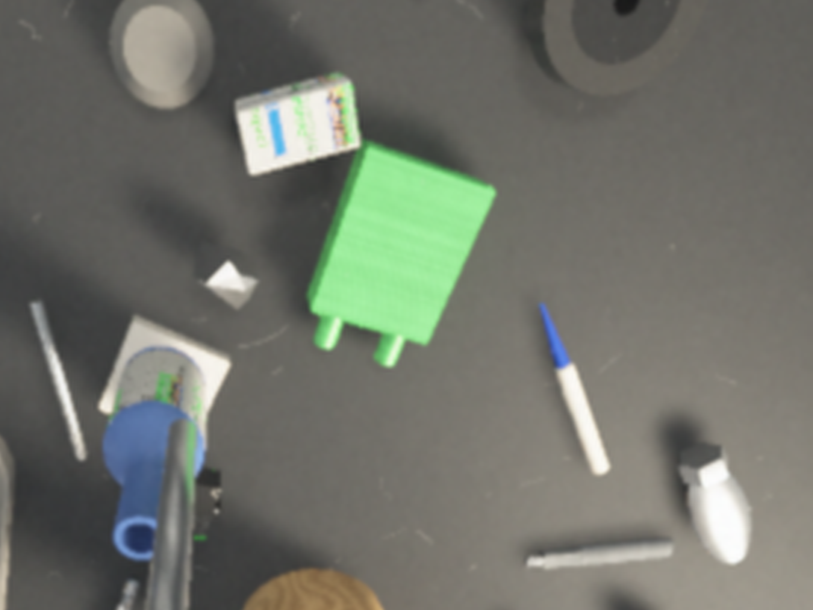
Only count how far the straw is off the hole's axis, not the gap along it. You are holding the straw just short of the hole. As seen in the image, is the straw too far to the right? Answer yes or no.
Yes
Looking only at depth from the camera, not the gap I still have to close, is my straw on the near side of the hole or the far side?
It's on the near side.
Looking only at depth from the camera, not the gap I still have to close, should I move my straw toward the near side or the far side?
Toward the far side.
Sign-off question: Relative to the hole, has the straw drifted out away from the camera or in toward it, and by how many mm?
In toward the camera, 50.0 mm
